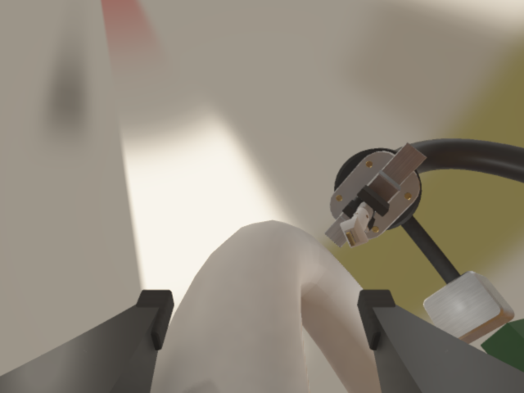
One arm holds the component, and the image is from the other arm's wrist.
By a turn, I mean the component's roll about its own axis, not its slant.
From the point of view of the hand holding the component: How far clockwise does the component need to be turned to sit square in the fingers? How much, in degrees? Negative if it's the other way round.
25
